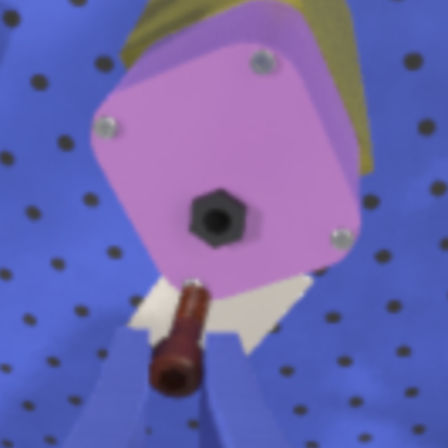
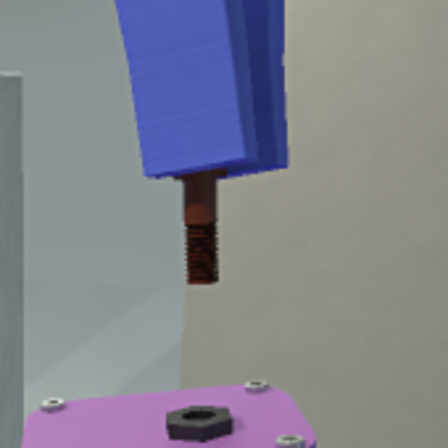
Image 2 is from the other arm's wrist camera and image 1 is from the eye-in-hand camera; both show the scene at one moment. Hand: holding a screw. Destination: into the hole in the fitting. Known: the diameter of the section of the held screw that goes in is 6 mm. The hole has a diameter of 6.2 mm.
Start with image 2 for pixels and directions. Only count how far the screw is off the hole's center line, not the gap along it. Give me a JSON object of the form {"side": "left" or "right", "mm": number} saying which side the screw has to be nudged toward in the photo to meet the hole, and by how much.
{"side": "left", "mm": 2.2}
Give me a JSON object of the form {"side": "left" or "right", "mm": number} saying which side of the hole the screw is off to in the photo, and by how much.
{"side": "right", "mm": 2.2}
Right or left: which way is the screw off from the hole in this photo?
It's off to the right.
